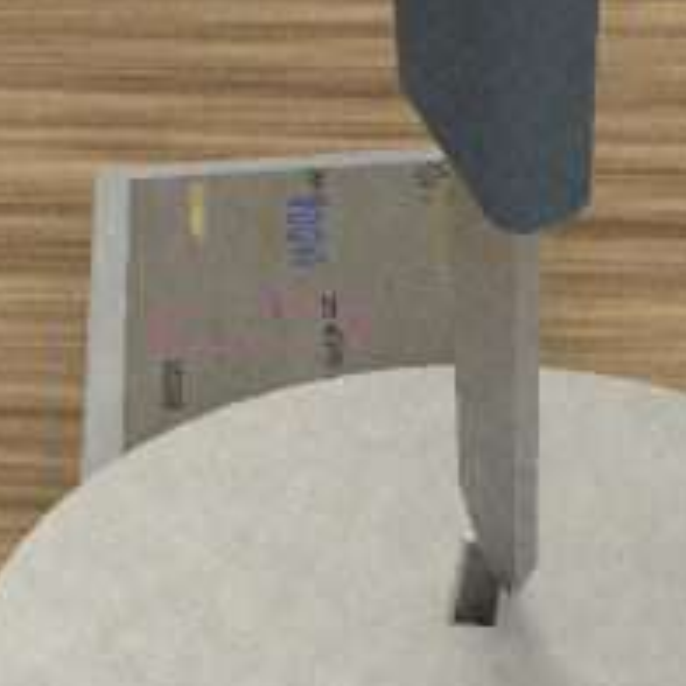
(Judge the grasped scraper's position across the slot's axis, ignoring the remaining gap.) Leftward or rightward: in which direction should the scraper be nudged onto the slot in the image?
Leftward

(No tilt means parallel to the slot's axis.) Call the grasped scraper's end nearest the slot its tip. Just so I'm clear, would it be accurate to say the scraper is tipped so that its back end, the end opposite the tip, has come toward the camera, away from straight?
Yes

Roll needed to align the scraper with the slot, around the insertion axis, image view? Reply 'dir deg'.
cw 32
